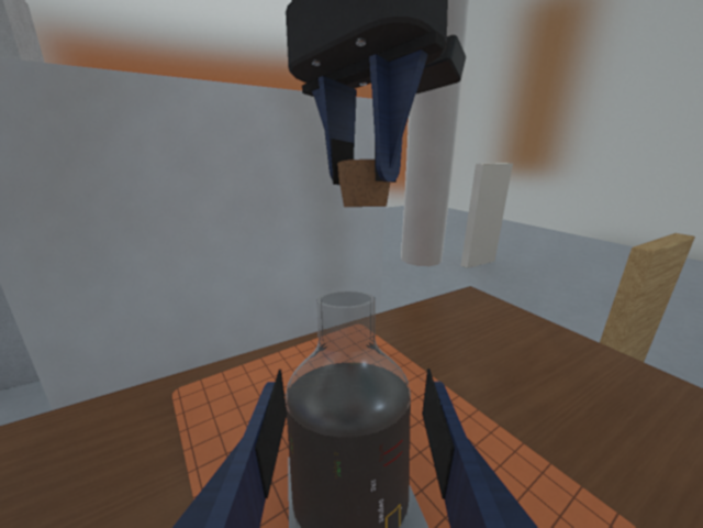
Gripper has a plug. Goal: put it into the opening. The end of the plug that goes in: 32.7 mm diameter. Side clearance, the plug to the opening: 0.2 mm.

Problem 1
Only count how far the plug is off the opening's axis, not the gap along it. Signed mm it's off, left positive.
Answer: -14.0 mm

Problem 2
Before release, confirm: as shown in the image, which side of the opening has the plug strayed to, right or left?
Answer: Right

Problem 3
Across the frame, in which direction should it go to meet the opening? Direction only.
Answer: left

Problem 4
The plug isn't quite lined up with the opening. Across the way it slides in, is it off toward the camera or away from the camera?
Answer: away

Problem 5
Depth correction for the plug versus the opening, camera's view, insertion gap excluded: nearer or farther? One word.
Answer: nearer
